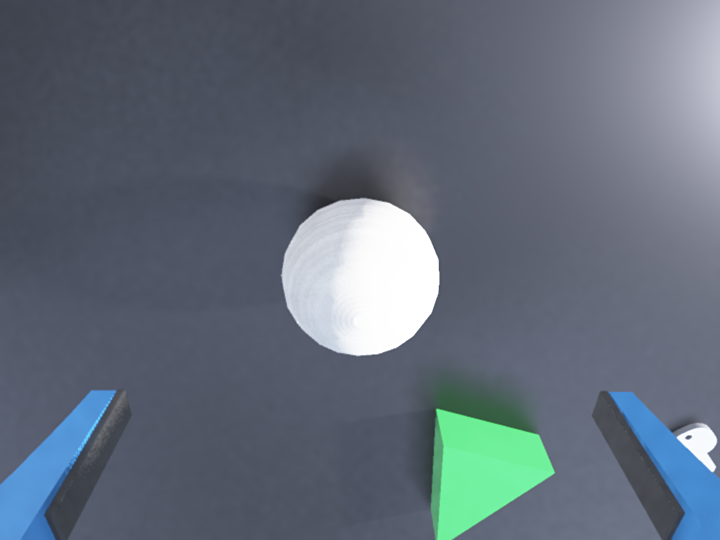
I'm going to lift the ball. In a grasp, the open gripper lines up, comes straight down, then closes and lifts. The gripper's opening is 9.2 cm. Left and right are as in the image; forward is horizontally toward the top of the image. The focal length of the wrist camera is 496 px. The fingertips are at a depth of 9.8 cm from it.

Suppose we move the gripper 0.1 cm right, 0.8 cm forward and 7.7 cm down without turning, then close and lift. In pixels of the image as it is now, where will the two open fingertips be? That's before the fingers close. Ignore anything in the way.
(219, 211) and (502, 214)

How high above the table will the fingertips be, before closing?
3.9 cm

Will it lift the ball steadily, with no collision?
No

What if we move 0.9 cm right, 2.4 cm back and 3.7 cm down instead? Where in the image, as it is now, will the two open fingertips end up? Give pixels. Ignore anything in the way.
(229, 369) and (550, 370)

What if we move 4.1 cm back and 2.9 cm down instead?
(201, 432) and (519, 432)

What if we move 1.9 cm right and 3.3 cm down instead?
(254, 308) and (613, 310)
